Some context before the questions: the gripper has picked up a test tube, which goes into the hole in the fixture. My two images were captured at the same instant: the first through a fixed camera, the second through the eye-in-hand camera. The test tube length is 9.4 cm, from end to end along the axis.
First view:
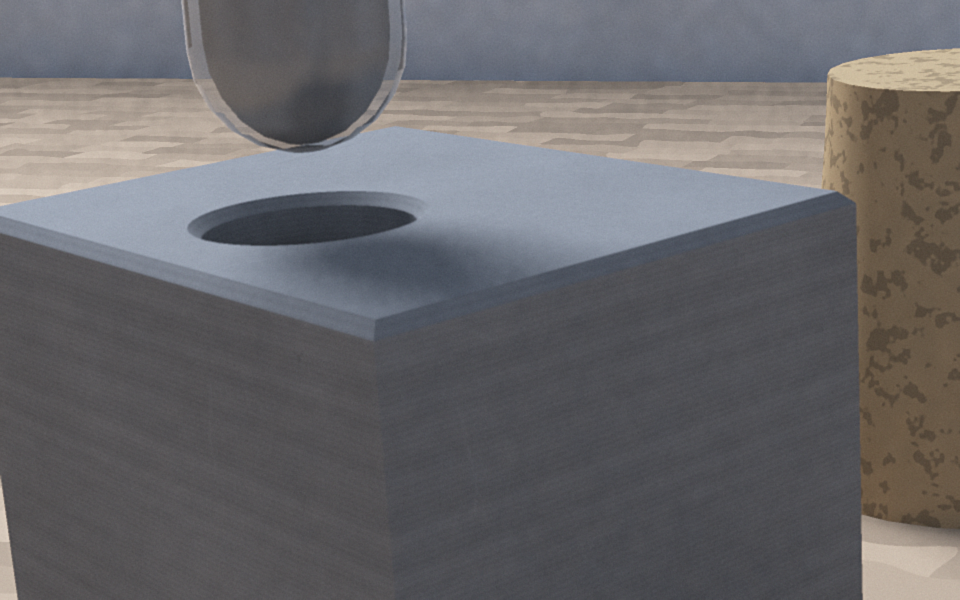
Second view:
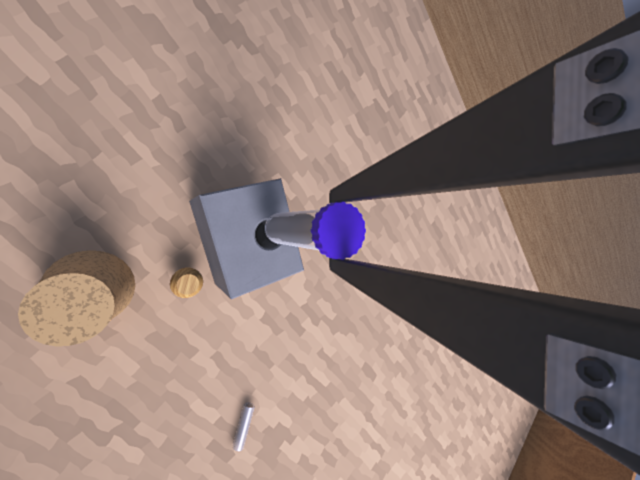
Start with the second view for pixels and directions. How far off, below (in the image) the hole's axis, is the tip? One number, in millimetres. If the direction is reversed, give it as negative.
-5
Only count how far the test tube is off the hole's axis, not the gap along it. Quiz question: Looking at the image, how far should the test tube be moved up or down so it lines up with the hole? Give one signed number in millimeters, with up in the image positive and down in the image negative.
-5 mm
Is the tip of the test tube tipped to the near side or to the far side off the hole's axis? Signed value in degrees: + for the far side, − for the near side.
0
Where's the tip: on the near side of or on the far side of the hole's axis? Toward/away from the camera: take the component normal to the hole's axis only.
Far side
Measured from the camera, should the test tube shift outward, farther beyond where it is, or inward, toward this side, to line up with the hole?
Inward
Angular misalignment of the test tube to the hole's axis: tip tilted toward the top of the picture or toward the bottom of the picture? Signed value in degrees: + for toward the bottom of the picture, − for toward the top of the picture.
0
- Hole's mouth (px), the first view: (308, 216)
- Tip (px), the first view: (306, 148)
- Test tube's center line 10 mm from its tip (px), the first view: (298, 55)
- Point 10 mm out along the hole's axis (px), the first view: (300, 127)
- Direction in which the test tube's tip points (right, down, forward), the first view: [0.06, 0.97, 0.25]
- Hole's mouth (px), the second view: (269, 234)
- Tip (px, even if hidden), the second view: (275, 227)
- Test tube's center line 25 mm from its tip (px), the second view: (288, 228)
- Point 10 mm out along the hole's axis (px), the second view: (274, 234)
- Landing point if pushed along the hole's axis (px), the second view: (271, 227)
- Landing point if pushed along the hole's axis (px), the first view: (313, 226)
